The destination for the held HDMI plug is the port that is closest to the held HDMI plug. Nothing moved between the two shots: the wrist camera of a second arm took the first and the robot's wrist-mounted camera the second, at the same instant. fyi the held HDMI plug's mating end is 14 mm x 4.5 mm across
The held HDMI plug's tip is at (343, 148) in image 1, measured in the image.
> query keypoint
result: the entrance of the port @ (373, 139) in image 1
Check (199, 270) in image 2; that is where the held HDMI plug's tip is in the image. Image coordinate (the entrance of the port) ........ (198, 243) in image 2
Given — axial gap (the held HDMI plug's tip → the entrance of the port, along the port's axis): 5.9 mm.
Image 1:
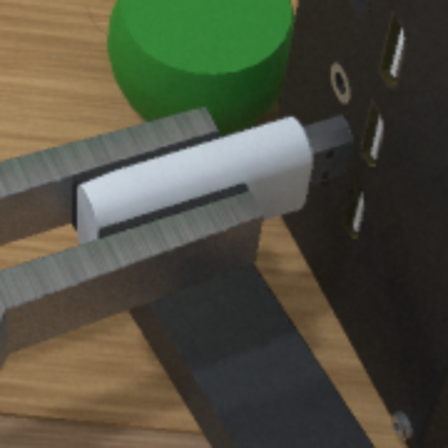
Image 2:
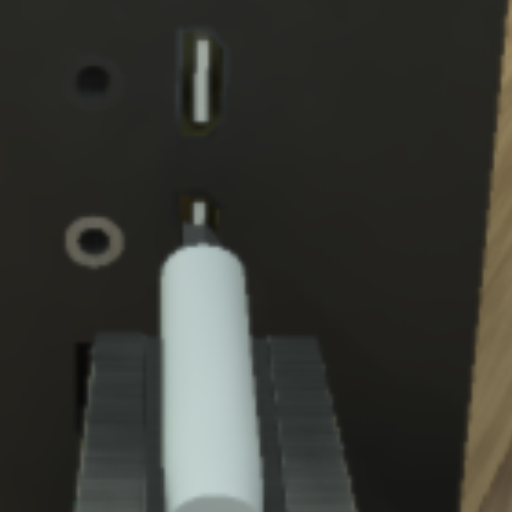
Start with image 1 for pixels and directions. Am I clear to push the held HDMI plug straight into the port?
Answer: Yes. It's lined up and straight, so slide it straight in.
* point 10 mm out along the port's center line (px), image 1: (322, 154)
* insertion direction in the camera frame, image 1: [0.92, -0.31, 0.25]
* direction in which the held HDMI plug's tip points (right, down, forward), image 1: [0.92, -0.31, 0.25]
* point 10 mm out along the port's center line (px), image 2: (200, 290)
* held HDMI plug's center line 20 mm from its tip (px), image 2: (204, 376)
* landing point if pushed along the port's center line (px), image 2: (198, 243)
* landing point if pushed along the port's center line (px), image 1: (373, 139)
